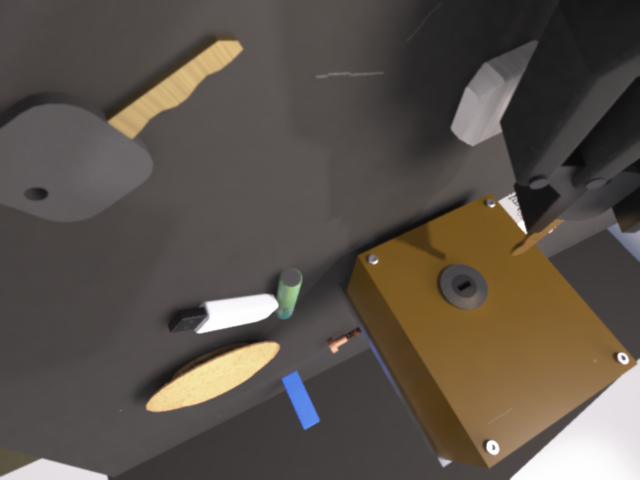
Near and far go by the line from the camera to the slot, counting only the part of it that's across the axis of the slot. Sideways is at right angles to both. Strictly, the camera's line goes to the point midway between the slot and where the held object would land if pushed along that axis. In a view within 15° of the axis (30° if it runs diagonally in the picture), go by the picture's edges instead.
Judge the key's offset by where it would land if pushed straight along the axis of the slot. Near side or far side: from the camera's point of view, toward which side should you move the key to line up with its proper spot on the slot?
Near side

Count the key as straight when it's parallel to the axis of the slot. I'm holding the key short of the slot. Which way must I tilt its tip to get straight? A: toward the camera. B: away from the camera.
B

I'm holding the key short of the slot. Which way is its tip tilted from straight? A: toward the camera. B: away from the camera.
A

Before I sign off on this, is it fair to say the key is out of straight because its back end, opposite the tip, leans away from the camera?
Yes

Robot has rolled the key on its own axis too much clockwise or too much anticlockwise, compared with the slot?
clockwise
